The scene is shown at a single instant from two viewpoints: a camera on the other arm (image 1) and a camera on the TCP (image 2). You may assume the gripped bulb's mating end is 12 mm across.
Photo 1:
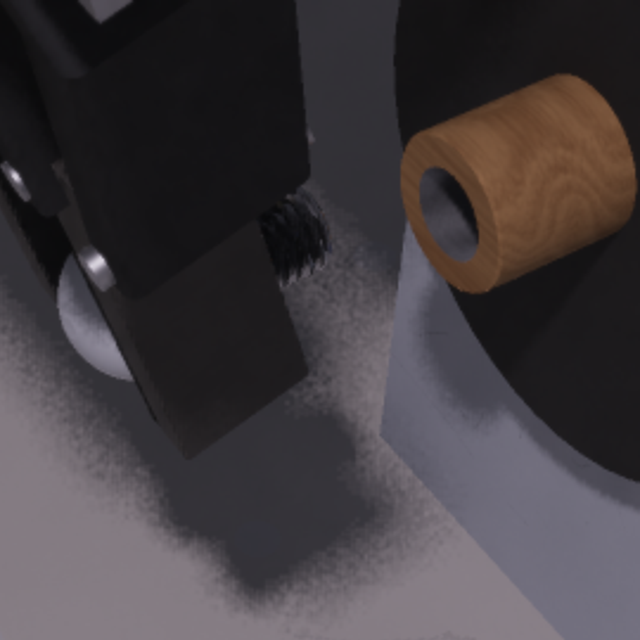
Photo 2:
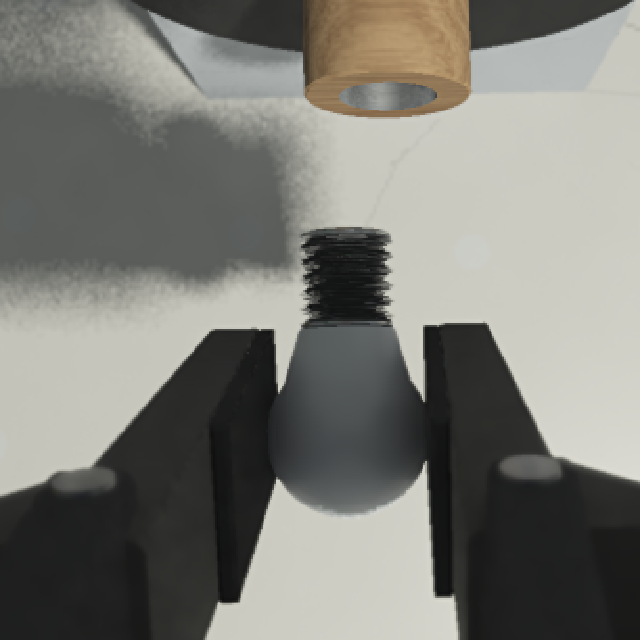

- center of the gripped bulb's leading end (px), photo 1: (307, 226)
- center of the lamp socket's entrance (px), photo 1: (448, 214)
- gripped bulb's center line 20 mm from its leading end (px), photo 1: (173, 284)
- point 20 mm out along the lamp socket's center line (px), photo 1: (320, 271)
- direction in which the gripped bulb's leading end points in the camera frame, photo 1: [0.84, -0.43, 0.34]
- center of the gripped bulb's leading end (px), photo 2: (345, 233)
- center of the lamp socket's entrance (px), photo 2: (387, 96)
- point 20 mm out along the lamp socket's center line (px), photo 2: (391, 248)
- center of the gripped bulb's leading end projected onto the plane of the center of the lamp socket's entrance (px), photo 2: (343, 92)
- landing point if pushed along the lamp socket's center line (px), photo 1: (424, 175)
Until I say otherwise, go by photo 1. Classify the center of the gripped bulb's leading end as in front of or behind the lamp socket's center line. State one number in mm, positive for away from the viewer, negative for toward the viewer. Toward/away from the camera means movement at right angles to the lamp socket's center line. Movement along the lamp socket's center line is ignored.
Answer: 1.9
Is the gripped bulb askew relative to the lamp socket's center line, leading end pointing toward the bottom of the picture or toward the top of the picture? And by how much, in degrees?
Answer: 0 degrees
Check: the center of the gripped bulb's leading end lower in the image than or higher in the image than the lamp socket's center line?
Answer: higher
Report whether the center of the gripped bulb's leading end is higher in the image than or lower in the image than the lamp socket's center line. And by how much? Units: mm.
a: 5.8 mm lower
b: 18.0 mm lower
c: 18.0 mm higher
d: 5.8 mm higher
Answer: d
